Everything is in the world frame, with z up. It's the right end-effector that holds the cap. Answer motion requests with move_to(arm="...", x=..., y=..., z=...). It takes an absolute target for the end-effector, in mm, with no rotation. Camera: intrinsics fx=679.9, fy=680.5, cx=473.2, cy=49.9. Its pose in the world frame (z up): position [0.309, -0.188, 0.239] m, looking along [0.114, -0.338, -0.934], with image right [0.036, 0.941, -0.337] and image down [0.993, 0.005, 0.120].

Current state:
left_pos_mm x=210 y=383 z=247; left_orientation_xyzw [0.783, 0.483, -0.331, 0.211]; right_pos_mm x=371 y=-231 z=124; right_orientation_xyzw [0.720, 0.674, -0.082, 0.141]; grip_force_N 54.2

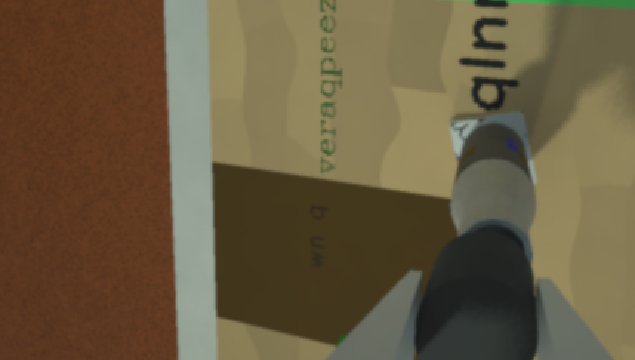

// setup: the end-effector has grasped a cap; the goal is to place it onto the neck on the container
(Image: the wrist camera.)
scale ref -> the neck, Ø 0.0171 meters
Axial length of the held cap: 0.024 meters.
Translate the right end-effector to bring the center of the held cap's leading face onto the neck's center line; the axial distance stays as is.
move_to(arm="right", x=369, y=-229, z=123)

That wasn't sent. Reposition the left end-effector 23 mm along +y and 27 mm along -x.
move_to(arm="left", x=183, y=406, z=247)
